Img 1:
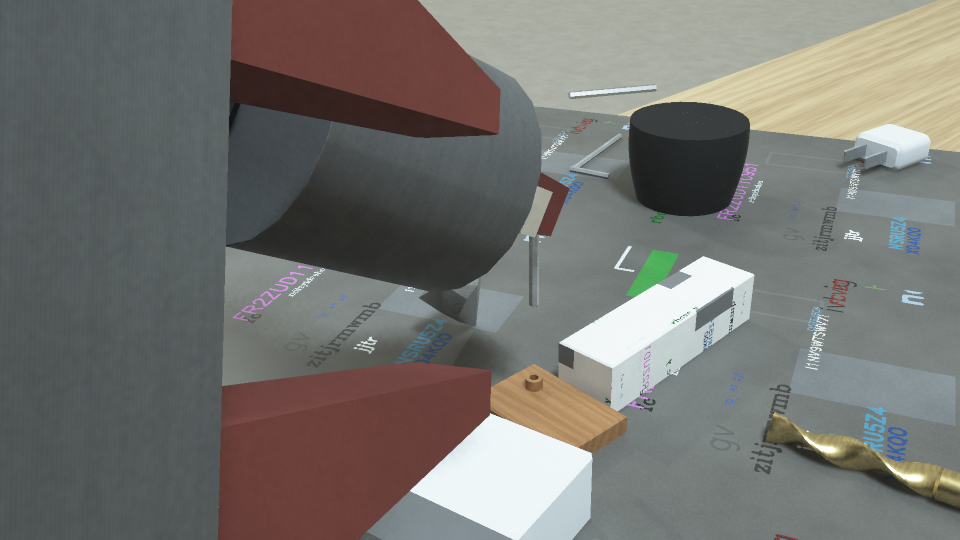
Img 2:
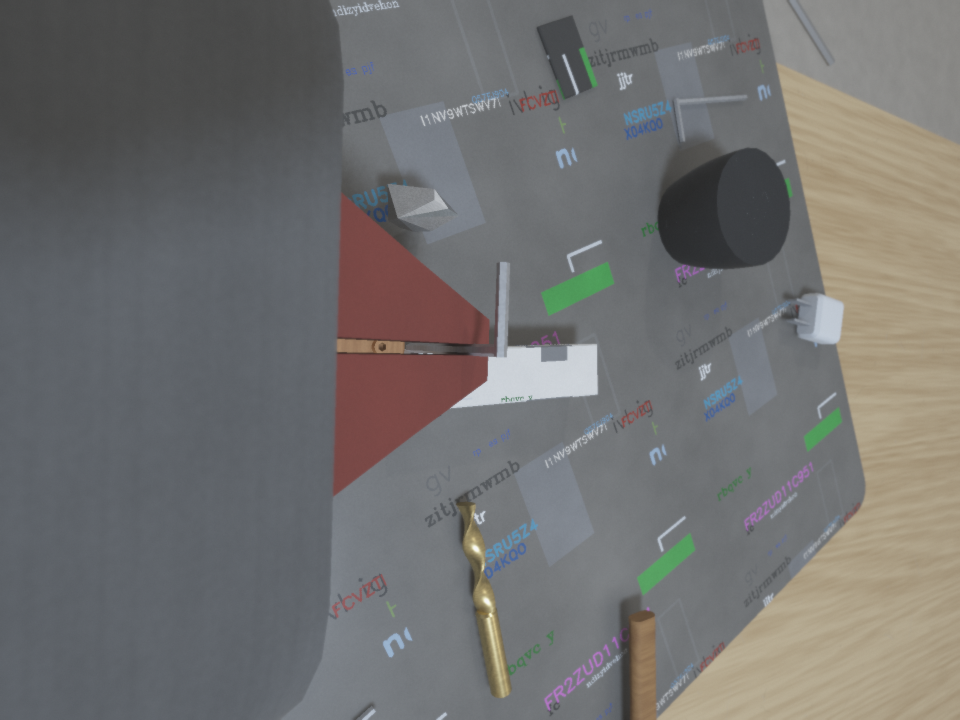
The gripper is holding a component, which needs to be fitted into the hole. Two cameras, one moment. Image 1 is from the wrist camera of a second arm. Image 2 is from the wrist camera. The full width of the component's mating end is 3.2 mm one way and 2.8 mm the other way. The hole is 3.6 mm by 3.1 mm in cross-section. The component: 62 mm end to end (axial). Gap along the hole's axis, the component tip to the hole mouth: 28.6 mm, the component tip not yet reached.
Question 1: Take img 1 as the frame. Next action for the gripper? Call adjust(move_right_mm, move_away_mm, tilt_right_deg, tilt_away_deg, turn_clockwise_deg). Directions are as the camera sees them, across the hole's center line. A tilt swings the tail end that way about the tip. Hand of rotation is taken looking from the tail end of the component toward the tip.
adjust(-0.1, -0.1, 0, 0, 0)
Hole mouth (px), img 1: (533, 377)
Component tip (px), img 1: (533, 304)
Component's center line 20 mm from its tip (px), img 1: (533, 250)
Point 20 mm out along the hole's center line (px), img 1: (533, 327)
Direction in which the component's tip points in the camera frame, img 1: [0.03, 0.88, 0.47]
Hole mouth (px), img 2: (382, 346)
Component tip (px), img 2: (409, 347)
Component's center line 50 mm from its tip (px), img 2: (480, 350)
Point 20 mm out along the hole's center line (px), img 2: (400, 347)
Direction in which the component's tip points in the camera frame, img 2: [-0.48, -0.03, 0.88]
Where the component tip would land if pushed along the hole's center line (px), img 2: (382, 346)
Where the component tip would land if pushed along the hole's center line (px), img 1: (534, 377)
